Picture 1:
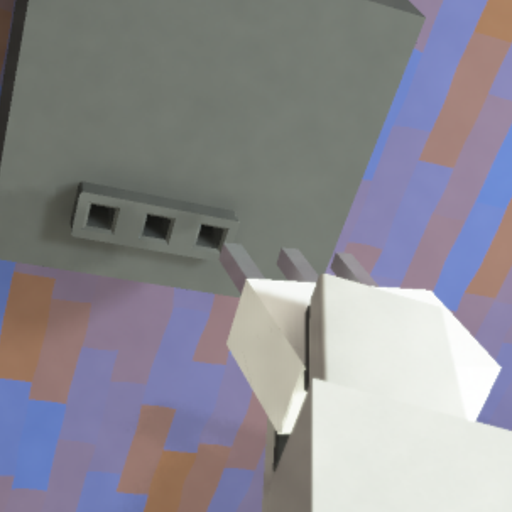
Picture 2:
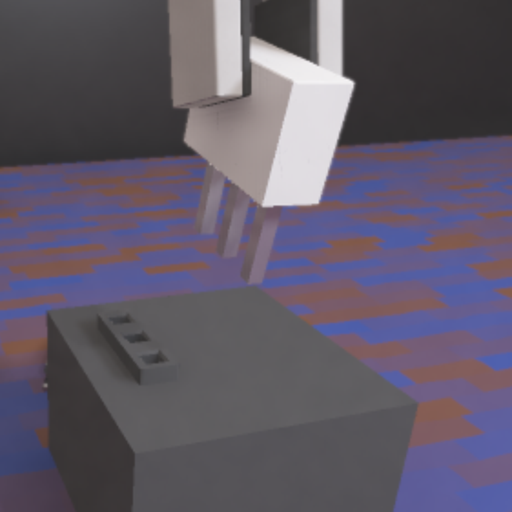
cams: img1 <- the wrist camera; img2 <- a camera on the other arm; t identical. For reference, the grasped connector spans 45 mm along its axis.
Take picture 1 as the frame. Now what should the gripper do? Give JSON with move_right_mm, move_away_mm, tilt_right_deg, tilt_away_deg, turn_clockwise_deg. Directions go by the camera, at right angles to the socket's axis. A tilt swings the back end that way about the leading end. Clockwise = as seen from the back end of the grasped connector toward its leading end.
{"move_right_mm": -23.5, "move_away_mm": 2.7, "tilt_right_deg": -9, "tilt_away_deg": -3, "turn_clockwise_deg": 1}
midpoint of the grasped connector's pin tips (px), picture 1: [287, 256]
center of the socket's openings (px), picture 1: [156, 228]
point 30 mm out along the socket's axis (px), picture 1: [173, 306]
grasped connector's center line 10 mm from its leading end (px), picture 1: [307, 283]
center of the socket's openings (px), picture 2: [135, 336]
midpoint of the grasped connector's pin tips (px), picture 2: [225, 253]
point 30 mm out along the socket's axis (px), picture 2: [140, 230]
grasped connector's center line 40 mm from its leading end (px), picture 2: [265, 82]
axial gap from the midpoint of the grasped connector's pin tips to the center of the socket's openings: 29 mm
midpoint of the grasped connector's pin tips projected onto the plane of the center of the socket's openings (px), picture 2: [215, 361]
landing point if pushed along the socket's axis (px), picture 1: [258, 186]
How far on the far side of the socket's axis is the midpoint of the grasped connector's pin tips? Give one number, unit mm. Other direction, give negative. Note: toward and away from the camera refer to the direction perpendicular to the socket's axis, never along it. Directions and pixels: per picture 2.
-11
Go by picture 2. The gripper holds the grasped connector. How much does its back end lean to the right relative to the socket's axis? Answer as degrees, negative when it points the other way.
6
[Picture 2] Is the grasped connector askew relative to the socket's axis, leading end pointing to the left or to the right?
left
